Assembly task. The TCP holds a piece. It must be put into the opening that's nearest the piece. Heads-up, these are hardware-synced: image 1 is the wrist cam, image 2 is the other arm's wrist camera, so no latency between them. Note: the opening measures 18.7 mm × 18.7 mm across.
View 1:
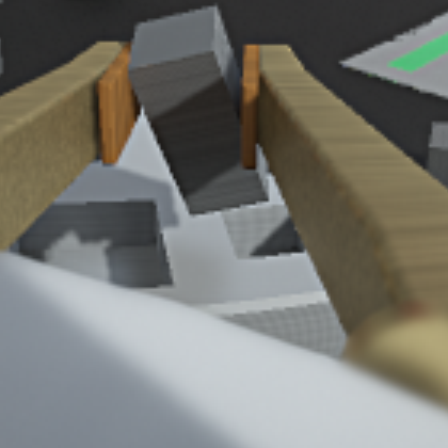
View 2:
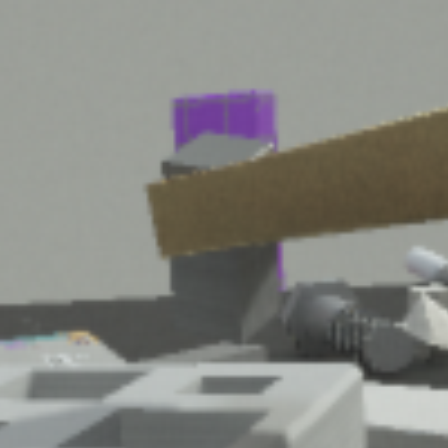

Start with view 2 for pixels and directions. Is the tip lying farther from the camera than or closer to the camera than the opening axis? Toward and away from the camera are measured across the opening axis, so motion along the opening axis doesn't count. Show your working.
View 2: tip at [227, 320], opening at [229, 384]
View 1: tip at [230, 182], opening at [271, 229]
Let g be the gap along the axis, d the offset away from view 2's camera, and s the offset to the right in view 2
s ≈ 0.2 mm
In view 2 it looks 12.7 mm out along the axis: 0.98 g + 0.2 d = 12.7
In view 1 it looks -8.6 mm across the axis (right is positive): 0.83 d + 0.56 s = -8.6
Solving: g = 15.1 mm, d = -10.5 mm
Final answer: Closer
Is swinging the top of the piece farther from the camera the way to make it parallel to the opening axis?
Yes
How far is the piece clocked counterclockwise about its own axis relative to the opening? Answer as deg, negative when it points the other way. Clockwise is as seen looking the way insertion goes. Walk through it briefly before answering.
Across its tip, its midline runs from [194, 313] to [261, 328]
Matched to the opening, that would run from [190, 317] to [264, 324]
So it's rolled about 13° clockwise
Final answer: -13
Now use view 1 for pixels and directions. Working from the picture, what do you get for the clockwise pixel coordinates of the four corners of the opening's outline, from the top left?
[219, 210], [301, 202], [327, 248], [237, 259]
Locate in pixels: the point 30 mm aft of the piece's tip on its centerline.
[182, 62]
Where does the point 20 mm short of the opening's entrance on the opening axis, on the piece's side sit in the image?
[275, 149]
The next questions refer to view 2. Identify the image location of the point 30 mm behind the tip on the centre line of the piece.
[220, 179]
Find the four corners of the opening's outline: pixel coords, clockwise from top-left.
[173, 393], [202, 375], [284, 375], [260, 394]
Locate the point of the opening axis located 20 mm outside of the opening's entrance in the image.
[224, 289]
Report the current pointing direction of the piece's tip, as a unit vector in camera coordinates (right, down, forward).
[0.11, 0.82, 0.56]
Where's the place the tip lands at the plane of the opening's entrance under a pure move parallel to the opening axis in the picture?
[231, 394]
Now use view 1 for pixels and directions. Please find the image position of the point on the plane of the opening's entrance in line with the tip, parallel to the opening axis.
[228, 243]
